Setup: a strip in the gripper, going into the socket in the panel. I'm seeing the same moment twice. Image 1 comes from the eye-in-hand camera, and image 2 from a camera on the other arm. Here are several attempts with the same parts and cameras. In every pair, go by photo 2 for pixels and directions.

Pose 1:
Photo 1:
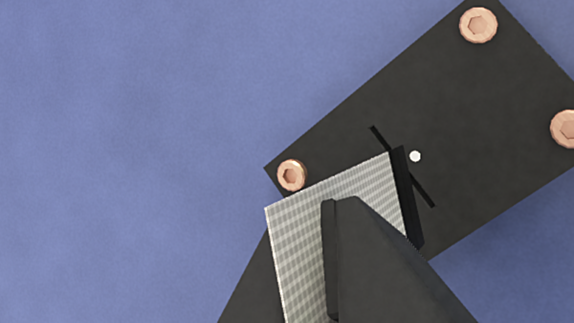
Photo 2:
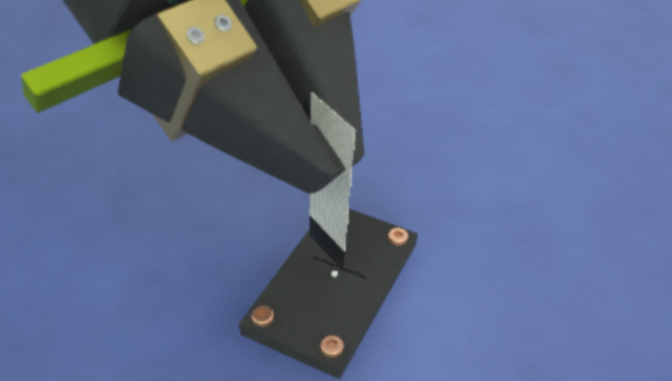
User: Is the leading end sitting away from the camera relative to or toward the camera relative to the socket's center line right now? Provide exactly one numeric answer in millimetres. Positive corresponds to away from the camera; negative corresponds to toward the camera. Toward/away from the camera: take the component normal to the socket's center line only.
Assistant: 2.5
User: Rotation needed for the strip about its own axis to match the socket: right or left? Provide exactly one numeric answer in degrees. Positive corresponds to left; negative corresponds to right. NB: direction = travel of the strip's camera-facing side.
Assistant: -27
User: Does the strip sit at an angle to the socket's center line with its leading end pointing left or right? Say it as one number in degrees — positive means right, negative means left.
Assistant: -2
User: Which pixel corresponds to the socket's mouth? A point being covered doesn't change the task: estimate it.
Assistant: (339, 266)
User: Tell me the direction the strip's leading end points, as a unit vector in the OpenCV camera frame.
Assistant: [-0.05, 0.62, 0.78]

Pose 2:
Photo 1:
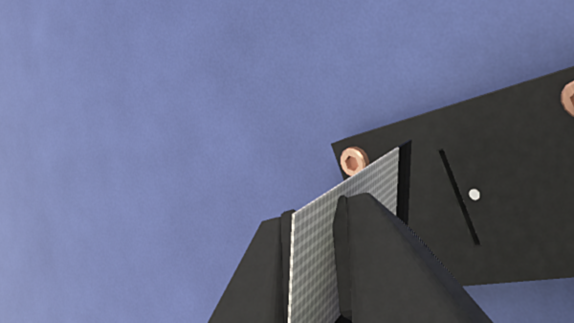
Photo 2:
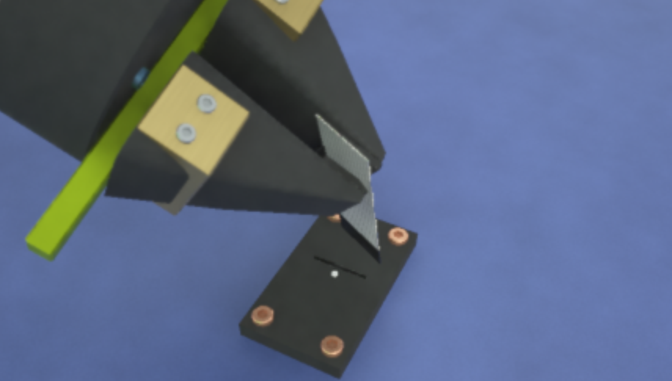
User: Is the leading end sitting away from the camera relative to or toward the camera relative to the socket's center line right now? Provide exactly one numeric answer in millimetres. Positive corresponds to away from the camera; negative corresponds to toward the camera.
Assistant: 0.9
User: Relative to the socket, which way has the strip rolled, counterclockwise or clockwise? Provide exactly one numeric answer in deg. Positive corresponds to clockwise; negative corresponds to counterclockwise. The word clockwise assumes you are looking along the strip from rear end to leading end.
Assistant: 24
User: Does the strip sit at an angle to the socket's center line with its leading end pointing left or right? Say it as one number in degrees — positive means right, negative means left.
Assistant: 7
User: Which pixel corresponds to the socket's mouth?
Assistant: (339, 266)
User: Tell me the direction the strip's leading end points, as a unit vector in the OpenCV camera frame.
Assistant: [0.11, 0.42, 0.90]
